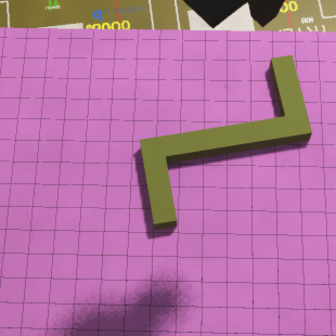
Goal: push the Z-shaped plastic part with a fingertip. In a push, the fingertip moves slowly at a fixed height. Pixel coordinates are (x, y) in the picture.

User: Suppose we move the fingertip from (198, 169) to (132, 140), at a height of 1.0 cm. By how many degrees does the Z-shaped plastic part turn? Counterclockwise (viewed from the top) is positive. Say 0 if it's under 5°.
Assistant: -18
